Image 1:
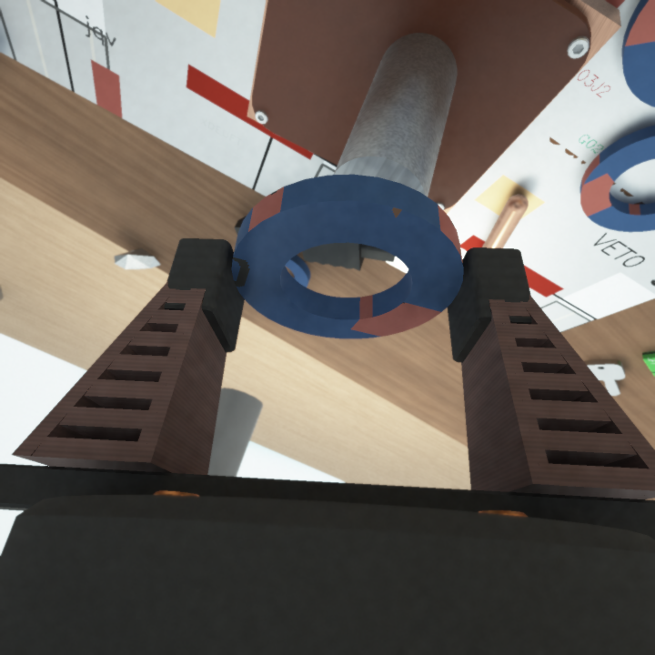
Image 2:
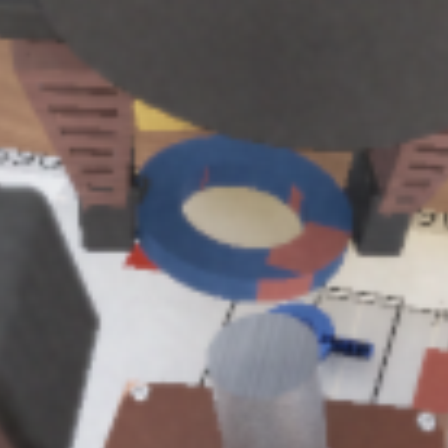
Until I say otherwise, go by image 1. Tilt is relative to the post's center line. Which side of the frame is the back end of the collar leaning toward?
Right
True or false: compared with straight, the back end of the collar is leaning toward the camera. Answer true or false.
true
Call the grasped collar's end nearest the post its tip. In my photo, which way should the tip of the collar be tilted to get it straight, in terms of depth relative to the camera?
Toward the camera
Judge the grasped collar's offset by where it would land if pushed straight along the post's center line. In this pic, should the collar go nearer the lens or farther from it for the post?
Farther
